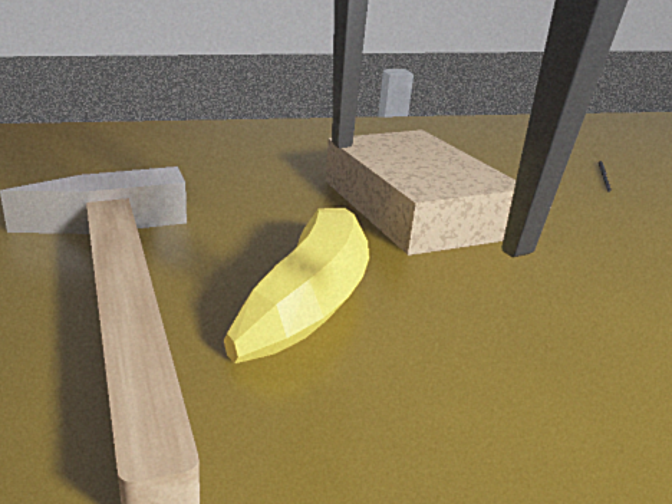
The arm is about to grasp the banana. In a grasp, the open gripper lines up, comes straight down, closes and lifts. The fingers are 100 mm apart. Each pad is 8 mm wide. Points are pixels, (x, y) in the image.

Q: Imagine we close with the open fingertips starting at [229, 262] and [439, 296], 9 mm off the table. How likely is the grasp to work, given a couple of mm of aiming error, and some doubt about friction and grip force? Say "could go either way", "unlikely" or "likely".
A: likely
